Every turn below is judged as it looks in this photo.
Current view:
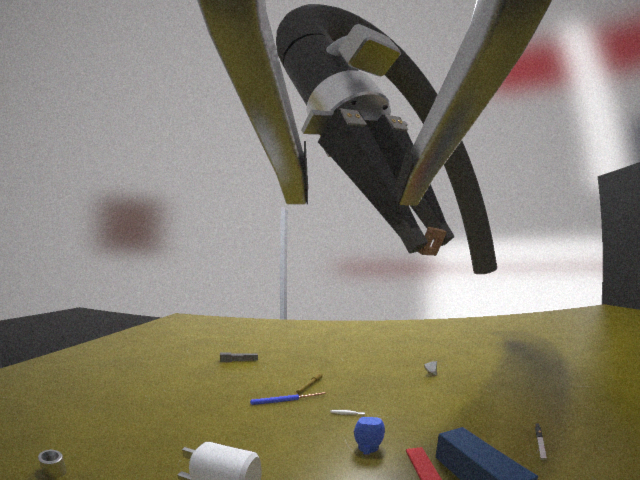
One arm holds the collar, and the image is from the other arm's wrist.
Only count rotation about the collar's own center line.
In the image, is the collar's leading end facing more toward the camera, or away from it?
Toward
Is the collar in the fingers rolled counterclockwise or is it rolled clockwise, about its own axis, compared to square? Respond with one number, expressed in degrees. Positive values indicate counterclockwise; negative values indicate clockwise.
-13
